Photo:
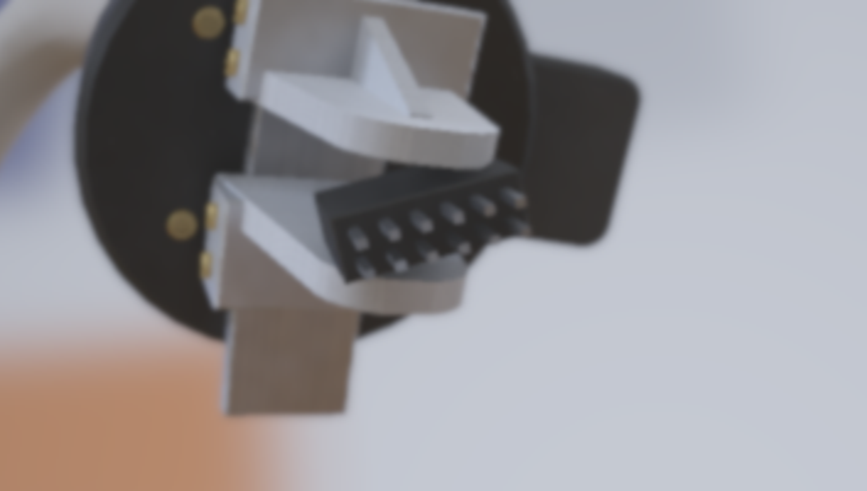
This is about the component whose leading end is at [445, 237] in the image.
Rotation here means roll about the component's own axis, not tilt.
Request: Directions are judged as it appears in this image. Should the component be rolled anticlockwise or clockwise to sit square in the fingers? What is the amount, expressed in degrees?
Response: Clockwise, 21°
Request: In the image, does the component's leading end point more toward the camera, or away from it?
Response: Toward
